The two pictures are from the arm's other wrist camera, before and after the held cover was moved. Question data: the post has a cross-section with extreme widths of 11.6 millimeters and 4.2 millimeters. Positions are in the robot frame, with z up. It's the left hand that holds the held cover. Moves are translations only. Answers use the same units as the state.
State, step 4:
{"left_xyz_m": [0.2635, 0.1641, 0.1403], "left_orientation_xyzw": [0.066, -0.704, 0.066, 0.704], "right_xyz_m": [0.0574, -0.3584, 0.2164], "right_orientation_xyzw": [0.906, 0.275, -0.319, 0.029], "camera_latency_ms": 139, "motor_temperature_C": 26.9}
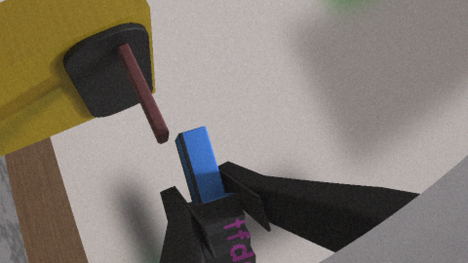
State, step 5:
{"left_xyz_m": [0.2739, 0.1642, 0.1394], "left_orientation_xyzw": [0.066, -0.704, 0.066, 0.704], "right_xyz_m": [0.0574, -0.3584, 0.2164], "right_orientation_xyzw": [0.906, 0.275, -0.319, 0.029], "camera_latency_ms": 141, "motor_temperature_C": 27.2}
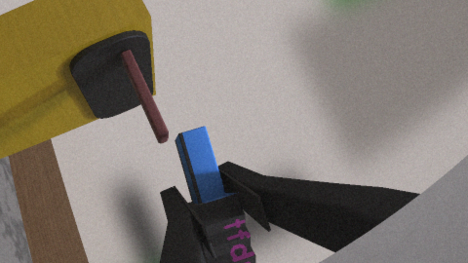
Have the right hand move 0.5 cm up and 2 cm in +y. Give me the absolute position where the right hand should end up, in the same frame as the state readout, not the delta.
[0.0574, -0.3384, 0.2214]
